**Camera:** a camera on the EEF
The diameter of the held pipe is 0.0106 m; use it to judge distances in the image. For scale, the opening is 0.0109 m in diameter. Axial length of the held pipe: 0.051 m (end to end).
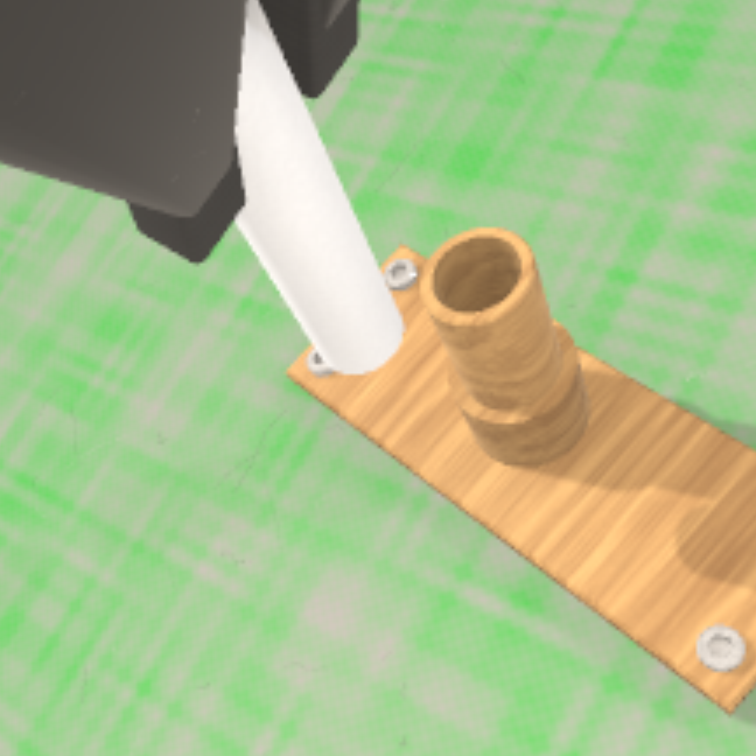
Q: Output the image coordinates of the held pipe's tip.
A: [360, 335]
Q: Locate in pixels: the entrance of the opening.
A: [475, 273]
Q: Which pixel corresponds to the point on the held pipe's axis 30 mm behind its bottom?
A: [264, 158]
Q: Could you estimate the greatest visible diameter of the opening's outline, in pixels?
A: 93 px
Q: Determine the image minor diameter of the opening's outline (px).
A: 72 px
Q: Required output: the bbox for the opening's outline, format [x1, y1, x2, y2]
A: [431, 236, 521, 312]
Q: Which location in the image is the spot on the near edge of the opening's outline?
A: [493, 306]
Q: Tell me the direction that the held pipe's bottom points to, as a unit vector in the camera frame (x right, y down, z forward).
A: [0.32, 0.39, 0.87]
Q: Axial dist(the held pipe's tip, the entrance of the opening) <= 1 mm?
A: No
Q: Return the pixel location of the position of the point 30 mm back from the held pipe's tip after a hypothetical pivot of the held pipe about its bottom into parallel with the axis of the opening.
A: [251, 161]
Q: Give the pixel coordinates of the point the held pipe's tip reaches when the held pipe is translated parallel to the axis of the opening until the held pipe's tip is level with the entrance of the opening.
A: [368, 348]
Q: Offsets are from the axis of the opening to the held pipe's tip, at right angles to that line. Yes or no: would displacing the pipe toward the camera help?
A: No
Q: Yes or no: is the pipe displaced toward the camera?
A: Yes
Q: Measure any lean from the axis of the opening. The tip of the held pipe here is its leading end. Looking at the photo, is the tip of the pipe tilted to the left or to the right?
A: To the left.
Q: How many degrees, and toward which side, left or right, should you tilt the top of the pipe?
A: 2 degrees, left
